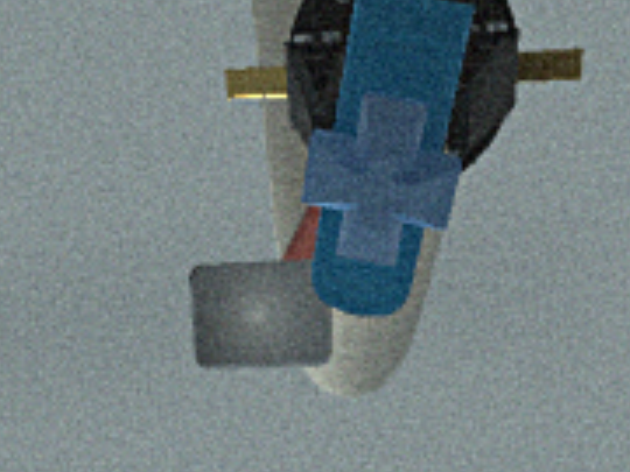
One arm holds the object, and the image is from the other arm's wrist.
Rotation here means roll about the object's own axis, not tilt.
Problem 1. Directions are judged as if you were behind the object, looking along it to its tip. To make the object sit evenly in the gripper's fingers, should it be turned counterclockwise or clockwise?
Clockwise
